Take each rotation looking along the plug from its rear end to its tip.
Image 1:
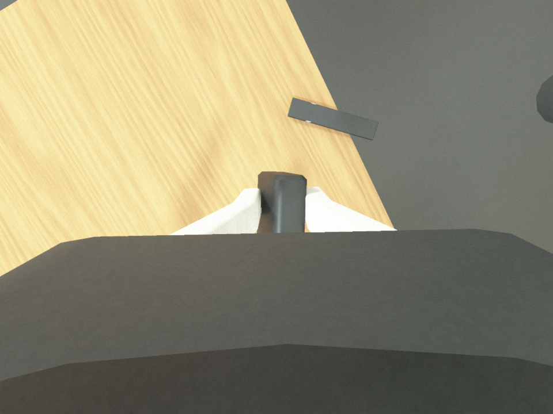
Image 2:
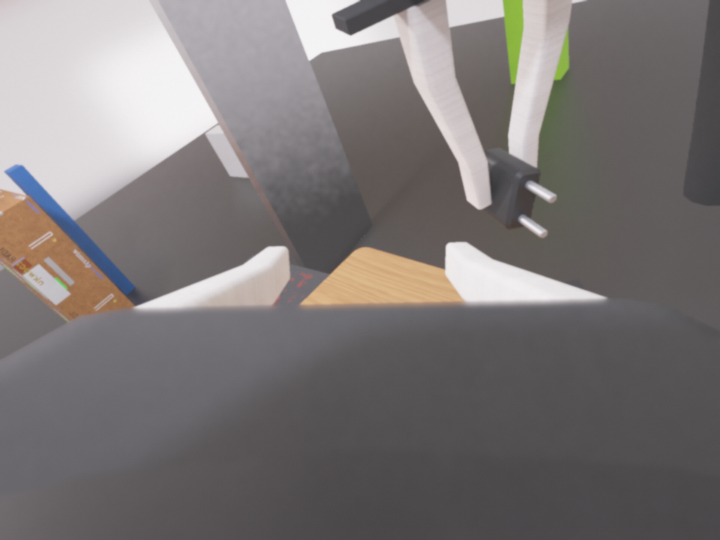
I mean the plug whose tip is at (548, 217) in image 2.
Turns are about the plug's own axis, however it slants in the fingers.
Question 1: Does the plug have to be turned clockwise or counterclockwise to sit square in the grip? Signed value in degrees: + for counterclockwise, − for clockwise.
-18.8

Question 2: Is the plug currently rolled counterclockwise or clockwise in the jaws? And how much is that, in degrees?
18.8° counterclockwise
